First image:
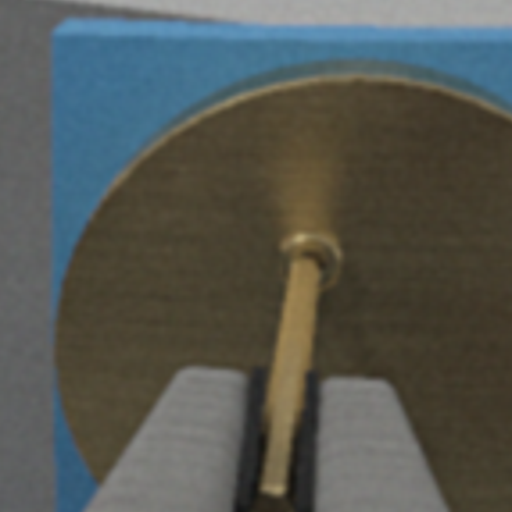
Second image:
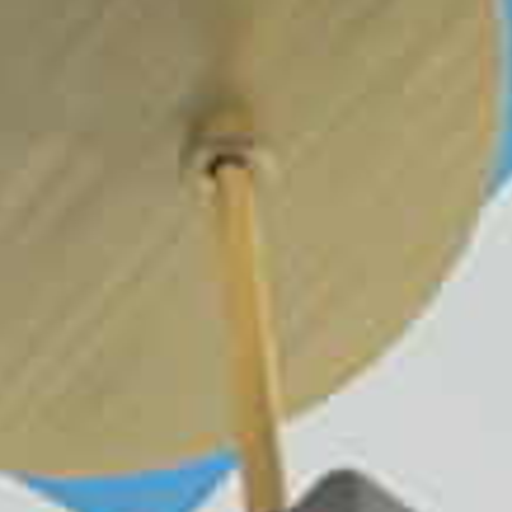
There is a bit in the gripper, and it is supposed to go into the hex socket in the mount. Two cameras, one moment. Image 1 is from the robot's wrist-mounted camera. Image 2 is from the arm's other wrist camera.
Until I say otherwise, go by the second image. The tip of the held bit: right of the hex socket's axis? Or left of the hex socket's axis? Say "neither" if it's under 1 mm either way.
neither
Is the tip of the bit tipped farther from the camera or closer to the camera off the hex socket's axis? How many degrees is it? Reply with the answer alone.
Closer, 1°
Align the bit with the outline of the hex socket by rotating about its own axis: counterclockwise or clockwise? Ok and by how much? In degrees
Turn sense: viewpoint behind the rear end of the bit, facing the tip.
Unclear from this view: probably between 8° clockwise and 22° counterclockwise. I'd look again from closer, or from another side.
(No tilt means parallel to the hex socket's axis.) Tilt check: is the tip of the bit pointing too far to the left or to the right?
left
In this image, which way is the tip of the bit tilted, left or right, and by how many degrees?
Left, 3 degrees
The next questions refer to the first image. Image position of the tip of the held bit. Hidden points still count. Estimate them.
(305, 269)
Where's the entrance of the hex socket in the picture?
(310, 264)
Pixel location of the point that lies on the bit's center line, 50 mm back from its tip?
(285, 406)
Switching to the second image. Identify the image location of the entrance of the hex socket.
(227, 178)
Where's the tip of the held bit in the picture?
(230, 180)
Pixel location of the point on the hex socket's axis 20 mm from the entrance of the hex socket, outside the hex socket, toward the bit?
(229, 295)
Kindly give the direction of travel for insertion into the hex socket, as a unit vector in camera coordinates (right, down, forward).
[-0.03, -0.63, 0.77]
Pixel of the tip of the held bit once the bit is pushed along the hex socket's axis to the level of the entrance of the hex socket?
(230, 171)
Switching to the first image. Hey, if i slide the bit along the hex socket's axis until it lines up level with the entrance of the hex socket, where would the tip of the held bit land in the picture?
(305, 265)
